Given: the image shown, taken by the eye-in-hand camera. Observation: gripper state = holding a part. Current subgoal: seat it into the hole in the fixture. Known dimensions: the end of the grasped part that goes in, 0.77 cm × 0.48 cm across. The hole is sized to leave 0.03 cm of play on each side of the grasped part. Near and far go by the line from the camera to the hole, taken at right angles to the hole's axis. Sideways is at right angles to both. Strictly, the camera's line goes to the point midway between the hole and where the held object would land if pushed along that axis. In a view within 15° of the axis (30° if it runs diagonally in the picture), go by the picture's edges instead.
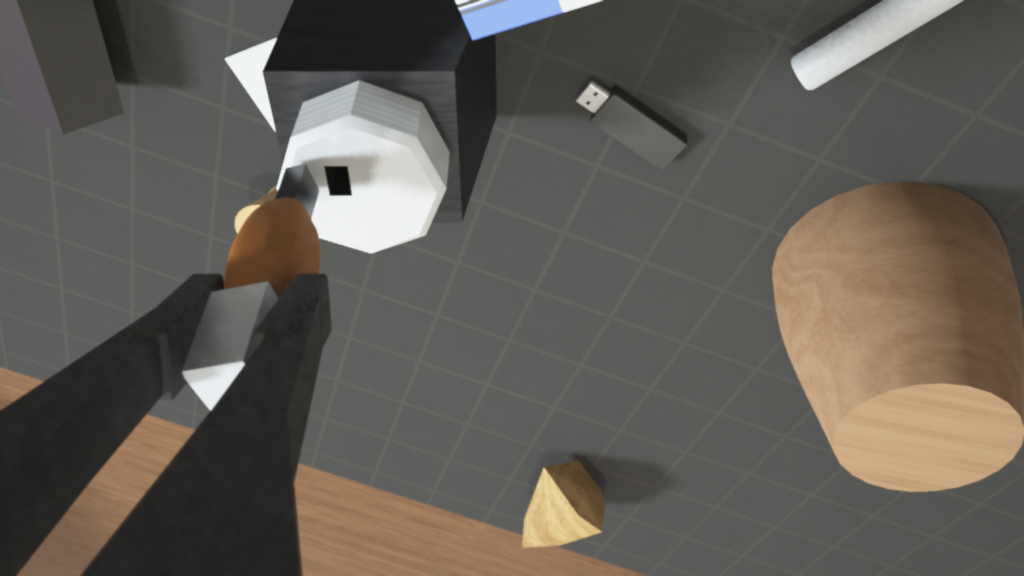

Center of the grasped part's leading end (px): (303, 178)
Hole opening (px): (338, 181)
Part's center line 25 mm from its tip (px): (280, 252)
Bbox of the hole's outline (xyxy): [323, 166, 352, 195]
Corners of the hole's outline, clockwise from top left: (323, 166), (347, 166), (352, 195), (329, 195)
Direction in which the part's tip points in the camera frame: [0.01, -0.69, 0.72]
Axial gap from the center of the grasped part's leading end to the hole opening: 1.8 mm
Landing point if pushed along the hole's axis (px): (304, 173)
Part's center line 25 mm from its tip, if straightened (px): (280, 250)
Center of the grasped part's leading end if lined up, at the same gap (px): (337, 186)
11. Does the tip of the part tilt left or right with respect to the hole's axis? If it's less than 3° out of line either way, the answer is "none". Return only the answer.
none
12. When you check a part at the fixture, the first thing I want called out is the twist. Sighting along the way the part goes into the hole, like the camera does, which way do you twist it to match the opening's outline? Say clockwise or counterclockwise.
clockwise
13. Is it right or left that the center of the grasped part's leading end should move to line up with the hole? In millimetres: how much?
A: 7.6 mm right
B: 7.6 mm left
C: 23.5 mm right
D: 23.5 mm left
A
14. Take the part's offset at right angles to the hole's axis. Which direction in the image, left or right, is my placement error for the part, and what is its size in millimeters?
Left, 7.6 mm
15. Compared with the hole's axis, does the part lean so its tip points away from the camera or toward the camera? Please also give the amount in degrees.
1° toward
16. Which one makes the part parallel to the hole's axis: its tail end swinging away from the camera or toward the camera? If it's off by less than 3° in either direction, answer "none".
none
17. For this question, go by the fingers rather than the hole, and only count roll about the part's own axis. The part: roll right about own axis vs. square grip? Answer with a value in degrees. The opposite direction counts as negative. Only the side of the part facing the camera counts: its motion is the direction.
-14
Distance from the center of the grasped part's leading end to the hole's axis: 7.7 mm
